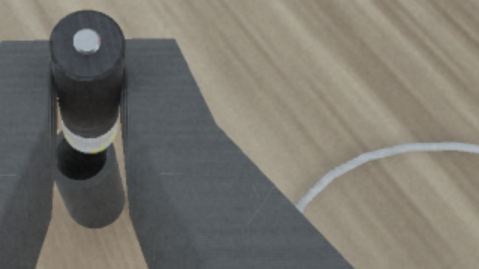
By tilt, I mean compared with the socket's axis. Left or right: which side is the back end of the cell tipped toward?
Right
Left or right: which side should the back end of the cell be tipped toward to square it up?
Left
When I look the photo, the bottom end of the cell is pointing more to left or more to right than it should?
left
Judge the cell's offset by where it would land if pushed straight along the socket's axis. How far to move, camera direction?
9.1 mm away from the camera.
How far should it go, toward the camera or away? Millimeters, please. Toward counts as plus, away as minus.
-9.1 mm
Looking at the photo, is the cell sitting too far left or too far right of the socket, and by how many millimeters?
Too far right, 3.7 mm
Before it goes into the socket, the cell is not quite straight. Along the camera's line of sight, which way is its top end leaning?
Toward the camera
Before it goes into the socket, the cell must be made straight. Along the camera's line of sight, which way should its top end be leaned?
Away from the camera
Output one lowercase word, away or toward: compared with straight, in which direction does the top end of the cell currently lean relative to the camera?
toward
